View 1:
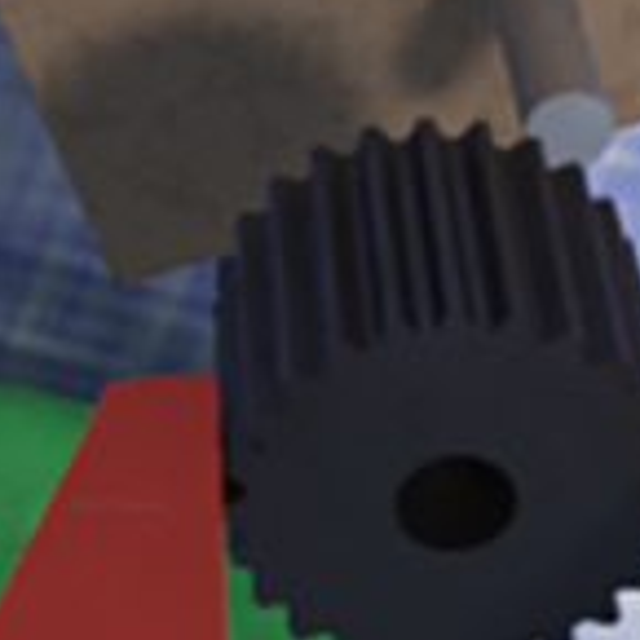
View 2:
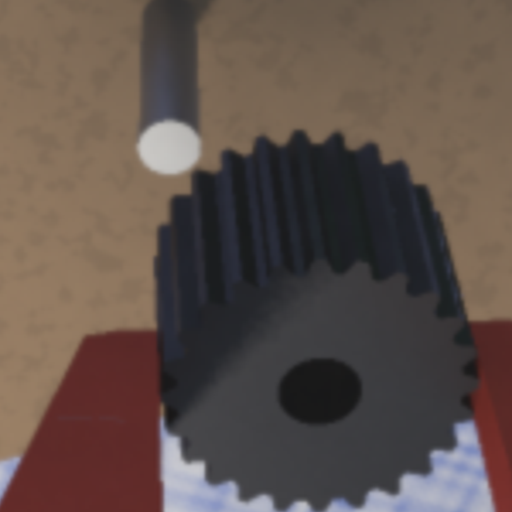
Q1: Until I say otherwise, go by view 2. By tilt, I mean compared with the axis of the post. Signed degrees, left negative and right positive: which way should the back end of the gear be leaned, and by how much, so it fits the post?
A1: -2°

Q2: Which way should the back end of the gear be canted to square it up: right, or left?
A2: It should be canted left.

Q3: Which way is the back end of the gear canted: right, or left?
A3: It's canted right.

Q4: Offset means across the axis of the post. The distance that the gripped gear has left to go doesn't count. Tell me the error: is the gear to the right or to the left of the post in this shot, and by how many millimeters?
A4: To the right, 10.7 millimeters

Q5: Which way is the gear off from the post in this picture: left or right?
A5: right

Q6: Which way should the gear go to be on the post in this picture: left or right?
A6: left
